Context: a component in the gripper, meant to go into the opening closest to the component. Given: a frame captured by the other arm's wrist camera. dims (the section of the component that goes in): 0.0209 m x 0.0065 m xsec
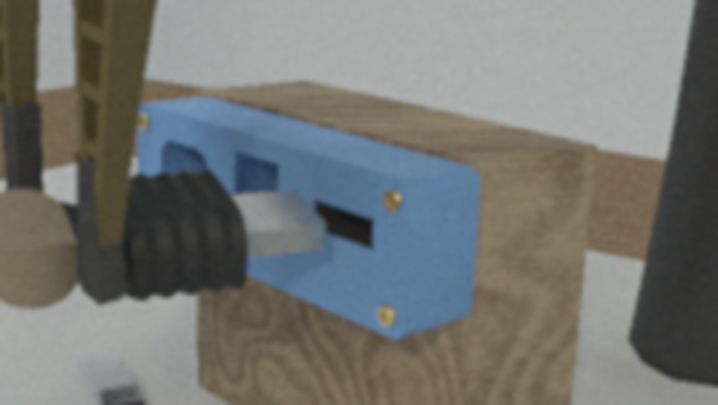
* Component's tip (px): [309, 218]
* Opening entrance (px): [343, 224]
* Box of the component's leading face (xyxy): [294, 191, 325, 247]
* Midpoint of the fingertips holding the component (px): [62, 259]
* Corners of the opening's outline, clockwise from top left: [314, 199], [374, 219], [372, 250], [314, 228]
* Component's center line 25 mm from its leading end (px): [212, 228]
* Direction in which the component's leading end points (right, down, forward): [0.84, -0.08, 0.53]
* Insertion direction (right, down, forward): [0.64, -0.13, 0.75]
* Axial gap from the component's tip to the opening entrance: 7 mm
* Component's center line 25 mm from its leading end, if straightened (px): [226, 235]
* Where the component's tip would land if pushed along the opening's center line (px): [330, 214]
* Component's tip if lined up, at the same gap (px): [321, 228]
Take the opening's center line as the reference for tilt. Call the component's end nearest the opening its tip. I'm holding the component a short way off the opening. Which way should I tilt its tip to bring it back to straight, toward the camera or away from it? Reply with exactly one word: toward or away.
away
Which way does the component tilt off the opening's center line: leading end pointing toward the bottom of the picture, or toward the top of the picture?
Down
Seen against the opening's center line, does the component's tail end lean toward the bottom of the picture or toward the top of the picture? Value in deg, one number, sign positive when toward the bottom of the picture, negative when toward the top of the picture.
-5
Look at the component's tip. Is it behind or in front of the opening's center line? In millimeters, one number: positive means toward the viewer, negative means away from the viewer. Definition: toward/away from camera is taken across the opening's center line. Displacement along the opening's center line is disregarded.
-4
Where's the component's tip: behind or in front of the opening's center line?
Behind
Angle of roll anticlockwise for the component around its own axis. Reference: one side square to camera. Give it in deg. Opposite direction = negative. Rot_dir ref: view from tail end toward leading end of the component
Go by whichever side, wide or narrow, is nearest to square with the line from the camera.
-26
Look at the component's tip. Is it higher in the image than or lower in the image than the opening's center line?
Higher
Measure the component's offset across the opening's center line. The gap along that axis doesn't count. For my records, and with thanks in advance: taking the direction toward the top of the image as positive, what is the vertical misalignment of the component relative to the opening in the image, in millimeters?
+3 mm
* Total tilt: 17°
